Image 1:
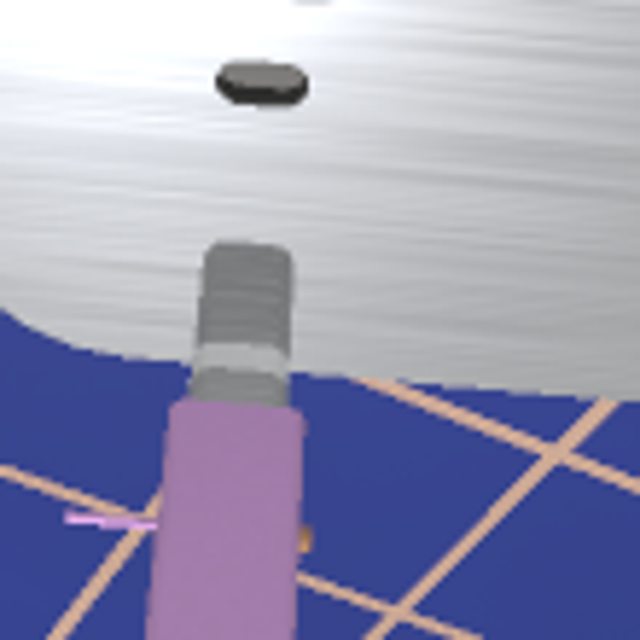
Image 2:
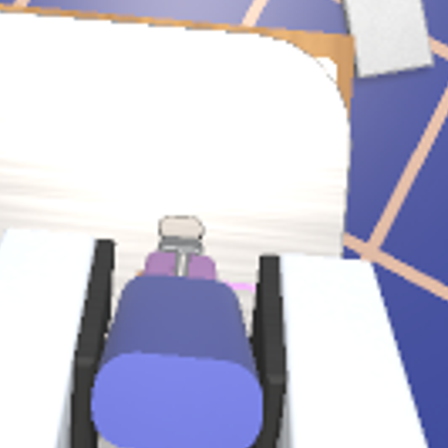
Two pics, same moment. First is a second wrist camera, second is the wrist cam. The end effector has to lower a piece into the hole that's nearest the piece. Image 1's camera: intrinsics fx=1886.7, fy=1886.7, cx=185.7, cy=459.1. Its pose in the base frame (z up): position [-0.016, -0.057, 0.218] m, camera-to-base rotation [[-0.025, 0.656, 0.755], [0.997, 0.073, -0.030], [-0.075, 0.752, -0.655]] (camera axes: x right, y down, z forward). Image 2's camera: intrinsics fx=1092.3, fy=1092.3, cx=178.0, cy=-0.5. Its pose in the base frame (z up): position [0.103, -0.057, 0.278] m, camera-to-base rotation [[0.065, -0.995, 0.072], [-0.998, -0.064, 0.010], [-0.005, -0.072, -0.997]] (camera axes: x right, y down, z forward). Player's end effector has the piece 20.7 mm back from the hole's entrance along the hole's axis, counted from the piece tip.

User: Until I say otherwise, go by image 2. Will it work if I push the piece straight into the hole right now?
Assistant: Yes. It's lined up and straight, so guide it straight in.
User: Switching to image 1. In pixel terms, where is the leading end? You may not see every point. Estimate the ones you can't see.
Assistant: (248, 259)
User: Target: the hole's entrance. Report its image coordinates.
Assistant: (262, 84)
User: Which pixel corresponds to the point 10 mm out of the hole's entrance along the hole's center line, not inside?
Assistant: (256, 165)
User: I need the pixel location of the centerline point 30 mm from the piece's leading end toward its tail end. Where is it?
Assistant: (223, 585)
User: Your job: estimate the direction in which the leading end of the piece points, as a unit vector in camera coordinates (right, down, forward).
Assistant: [0.07, -0.75, 0.66]
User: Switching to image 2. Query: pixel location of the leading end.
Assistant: (180, 248)
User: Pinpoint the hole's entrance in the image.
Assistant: (180, 229)
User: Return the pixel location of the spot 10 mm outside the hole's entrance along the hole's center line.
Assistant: (180, 238)
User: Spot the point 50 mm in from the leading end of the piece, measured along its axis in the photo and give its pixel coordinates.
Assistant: (179, 325)
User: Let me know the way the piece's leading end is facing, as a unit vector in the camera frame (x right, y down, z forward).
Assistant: [0.00, 0.07, 1.00]
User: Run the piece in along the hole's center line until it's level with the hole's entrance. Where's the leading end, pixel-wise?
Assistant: (180, 229)
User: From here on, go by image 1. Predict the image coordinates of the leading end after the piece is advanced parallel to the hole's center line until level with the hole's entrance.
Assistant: (262, 84)
